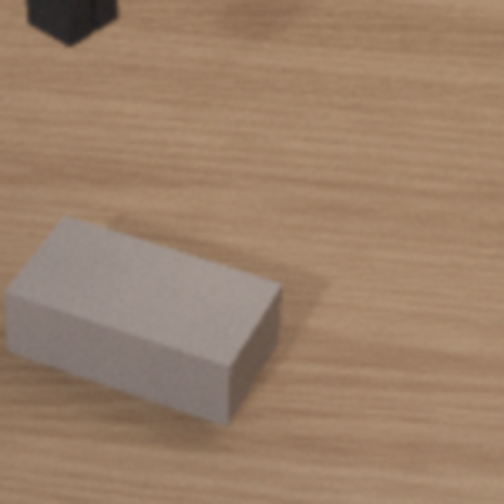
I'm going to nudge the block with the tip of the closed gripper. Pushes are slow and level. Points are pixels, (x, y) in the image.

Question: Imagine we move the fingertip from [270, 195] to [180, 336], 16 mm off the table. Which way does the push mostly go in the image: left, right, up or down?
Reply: down

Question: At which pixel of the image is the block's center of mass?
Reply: [143, 318]

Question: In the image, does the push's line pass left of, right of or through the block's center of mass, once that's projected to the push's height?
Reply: Right of it

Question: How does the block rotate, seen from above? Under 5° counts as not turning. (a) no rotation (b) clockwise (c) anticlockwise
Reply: b
